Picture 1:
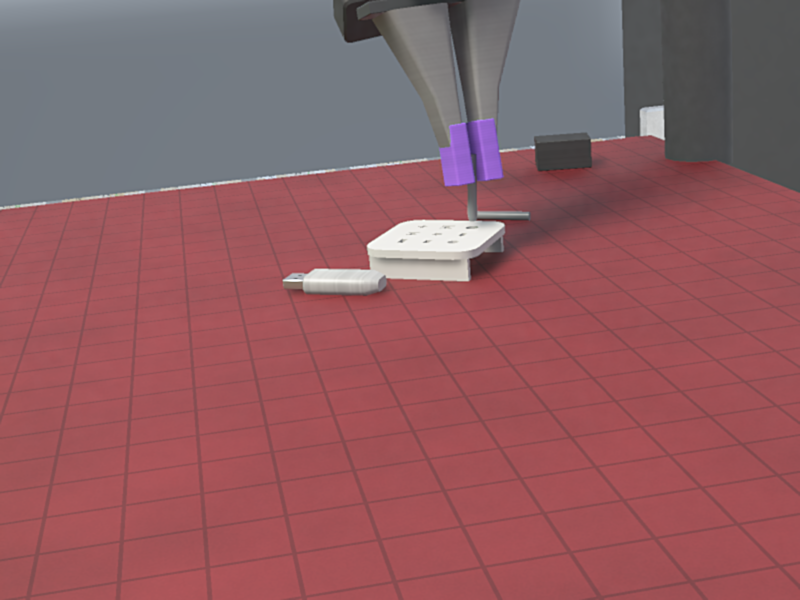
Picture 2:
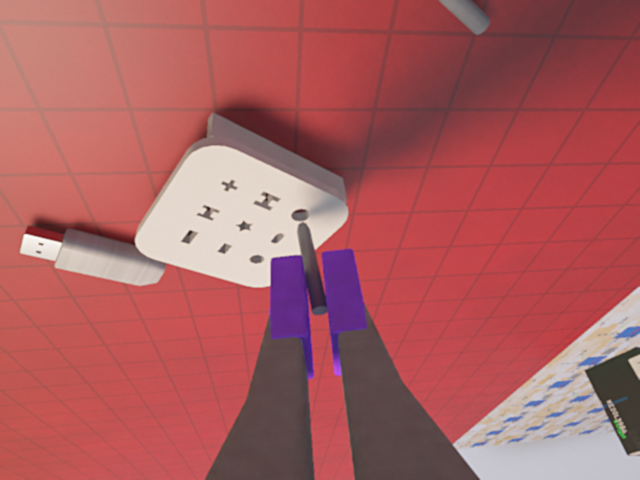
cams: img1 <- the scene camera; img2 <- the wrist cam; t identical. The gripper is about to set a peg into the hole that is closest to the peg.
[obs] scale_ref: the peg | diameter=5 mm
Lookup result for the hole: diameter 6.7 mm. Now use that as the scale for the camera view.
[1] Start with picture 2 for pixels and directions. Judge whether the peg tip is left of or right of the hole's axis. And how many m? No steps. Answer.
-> 0.000 m
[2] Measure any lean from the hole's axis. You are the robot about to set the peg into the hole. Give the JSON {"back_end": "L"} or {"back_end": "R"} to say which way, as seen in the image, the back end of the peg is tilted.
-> {"back_end": "R"}
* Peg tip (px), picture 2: [302, 225]
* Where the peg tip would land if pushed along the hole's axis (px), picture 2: [301, 217]
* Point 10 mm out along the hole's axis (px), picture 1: [470, 208]
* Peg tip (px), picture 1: [472, 220]
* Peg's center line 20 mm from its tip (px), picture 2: [312, 271]
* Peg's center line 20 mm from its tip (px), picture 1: [471, 182]
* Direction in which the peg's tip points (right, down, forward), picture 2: [-0.18, -0.75, 0.64]
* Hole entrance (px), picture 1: [471, 227]
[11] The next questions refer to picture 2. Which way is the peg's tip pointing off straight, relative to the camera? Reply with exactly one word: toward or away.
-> away
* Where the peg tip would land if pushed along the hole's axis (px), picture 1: [473, 227]
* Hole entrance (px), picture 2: [300, 215]
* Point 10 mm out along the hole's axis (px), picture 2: [303, 237]
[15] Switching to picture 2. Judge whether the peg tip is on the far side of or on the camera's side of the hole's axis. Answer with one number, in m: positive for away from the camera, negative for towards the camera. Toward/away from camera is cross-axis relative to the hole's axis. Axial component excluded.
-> 0.001
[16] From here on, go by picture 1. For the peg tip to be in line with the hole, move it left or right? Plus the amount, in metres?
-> 0.001 m left
